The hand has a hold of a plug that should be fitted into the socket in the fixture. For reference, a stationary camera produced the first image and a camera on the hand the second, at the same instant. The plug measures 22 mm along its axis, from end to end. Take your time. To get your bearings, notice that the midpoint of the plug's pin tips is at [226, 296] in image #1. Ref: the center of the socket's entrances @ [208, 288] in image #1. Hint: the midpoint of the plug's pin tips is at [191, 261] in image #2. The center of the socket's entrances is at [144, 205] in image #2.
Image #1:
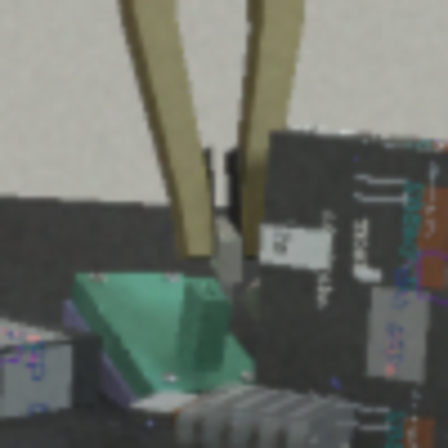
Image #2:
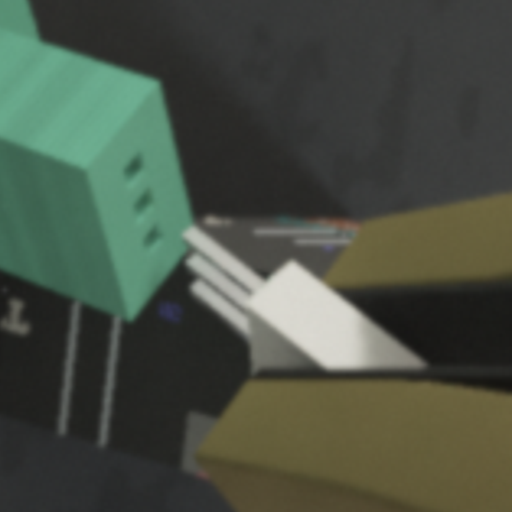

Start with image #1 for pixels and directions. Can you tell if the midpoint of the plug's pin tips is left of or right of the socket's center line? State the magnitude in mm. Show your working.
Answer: Tip at [226, 296], socket at [208, 288]
Gap along the axis ≈ 0.9 mm
Pushed straight in, it lands at [226, 299]
Its miss has a component of 18.6 px right
Scale that way ≈ 3.64 px/mm
Offset = 18.6 / 3.64 = 5.1 mm
Final answer: right, 5.1 mm
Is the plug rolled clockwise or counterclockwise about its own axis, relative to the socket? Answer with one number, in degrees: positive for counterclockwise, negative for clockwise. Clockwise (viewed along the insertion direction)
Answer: +4
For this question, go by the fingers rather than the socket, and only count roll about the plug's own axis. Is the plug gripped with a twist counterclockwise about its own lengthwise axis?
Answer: yes
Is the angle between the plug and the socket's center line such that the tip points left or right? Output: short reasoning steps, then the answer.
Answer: Tip at [226, 296]
20 mm back along its center line: [225, 235]
If it were straight, that would be at [236, 228]
The difference has a component of 10.4 px left
At about 3.72 px/mm, that's 10.4 / 3.72 = 2.8 mm
Its back end leans asin(2.8 / 20) = 8° that way, so its tip points right
Final answer: right
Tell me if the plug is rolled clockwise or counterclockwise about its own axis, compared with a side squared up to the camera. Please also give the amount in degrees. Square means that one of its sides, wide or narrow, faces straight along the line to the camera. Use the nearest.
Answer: Can't tell exactly from this view: probably between 5° clockwise and 66° counterclockwise. A closer look or another angle would help.
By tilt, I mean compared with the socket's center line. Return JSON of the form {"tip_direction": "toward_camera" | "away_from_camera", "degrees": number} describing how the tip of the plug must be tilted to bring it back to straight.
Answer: {"tip_direction": "toward_camera", "degrees": 14}
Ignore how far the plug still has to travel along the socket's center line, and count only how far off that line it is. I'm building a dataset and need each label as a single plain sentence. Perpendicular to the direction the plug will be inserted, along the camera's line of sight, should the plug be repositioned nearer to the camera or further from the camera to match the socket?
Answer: It should be repositioned further from the camera.
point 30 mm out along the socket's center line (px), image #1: [223, 186]
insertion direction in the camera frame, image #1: [-0.11, 0.91, 0.40]
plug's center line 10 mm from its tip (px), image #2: [293, 342]
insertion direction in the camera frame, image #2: [-0.82, -0.35, 0.45]
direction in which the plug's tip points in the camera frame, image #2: [-0.70, -0.59, 0.40]
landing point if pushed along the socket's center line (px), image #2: [181, 257]
